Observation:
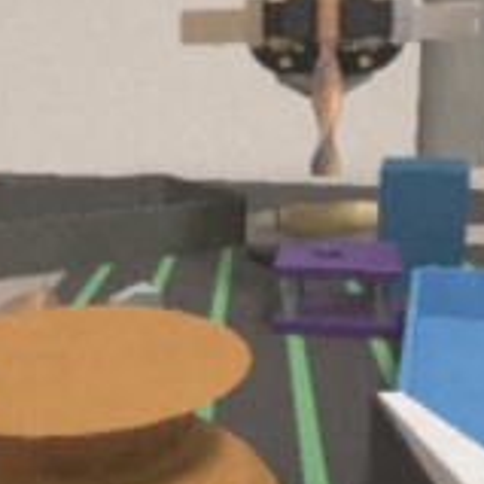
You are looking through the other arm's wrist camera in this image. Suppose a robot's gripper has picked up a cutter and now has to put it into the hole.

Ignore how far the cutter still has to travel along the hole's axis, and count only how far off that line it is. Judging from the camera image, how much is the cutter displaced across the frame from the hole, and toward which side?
1.8 mm toward the left
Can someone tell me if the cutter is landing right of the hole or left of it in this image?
It's landing left of it.
